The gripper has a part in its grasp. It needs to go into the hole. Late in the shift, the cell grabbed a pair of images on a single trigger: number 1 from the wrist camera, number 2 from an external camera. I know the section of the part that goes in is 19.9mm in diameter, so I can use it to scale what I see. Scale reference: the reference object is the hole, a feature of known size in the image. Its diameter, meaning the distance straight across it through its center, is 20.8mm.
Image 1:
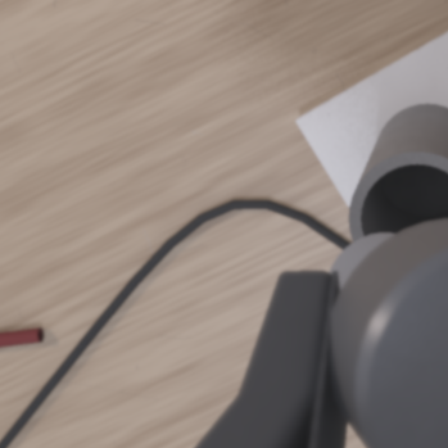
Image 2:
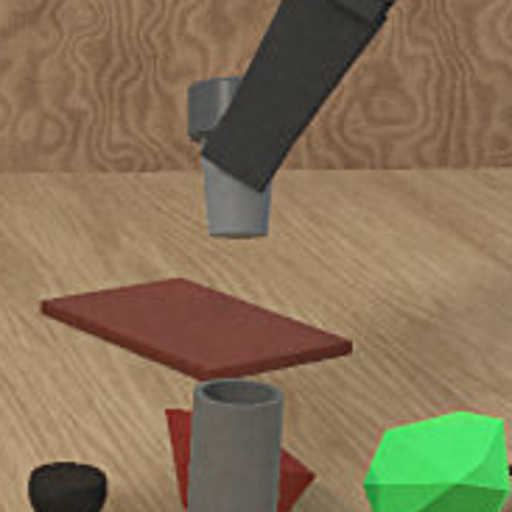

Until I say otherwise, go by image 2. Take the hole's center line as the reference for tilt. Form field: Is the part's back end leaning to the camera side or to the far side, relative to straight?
The back end leans 21° to the far side.
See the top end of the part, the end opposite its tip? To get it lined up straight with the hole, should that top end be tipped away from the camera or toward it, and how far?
Toward the camera, 21 degrees.
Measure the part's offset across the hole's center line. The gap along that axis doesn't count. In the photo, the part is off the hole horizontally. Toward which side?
The left side
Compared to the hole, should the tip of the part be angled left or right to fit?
Left.
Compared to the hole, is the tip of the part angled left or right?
Right.
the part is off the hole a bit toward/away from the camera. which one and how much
toward, 2.6 mm
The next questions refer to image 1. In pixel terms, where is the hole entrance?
[417, 219]
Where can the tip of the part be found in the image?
[381, 290]
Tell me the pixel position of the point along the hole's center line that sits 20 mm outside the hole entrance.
[412, 251]
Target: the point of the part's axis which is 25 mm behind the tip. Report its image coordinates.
[440, 335]
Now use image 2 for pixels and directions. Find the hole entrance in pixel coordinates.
[239, 392]
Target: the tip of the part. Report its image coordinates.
[238, 235]
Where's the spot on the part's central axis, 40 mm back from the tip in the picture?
[238, 91]
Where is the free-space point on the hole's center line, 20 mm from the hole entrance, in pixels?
[243, 323]
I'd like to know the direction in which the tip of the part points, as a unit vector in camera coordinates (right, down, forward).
[0.00, 0.99, -0.13]
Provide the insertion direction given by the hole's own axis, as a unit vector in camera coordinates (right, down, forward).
[-0.05, 0.97, 0.23]
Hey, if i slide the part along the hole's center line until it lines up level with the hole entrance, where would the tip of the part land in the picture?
[228, 394]
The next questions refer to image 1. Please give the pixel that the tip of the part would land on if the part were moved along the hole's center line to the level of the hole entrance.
[401, 206]
